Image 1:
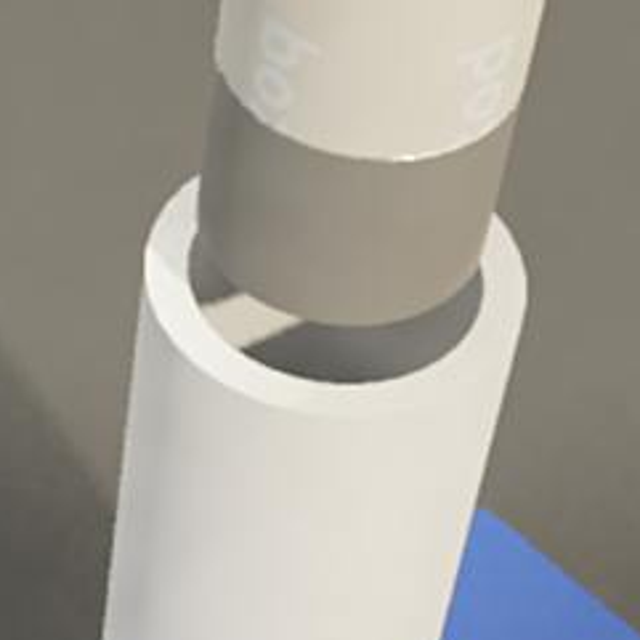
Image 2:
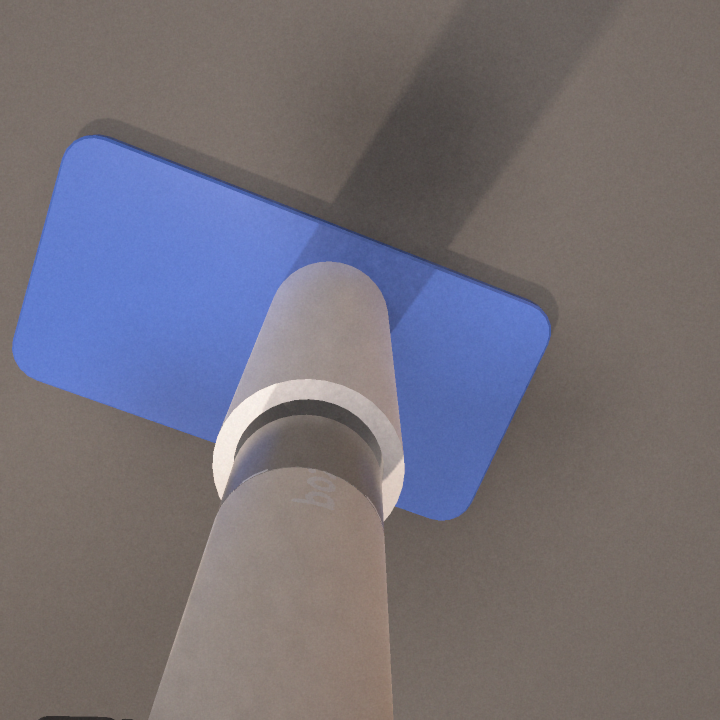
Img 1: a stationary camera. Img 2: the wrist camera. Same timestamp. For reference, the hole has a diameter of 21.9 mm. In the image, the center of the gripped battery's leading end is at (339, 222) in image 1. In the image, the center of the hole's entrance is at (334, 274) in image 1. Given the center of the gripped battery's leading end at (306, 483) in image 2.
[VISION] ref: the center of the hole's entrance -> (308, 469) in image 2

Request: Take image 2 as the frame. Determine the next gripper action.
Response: It's lined up and straight, so push it straight in.
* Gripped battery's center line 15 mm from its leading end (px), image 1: (368, 66)
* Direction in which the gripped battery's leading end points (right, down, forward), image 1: [0.01, 0.58, 0.81]
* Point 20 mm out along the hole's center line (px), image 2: (298, 541)
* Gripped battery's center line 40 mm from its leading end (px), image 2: (280, 677)
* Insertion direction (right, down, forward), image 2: [0.00, -0.32, 0.95]
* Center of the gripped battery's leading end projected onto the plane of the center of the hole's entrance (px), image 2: (308, 467)
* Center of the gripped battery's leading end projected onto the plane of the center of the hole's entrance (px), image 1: (330, 272)
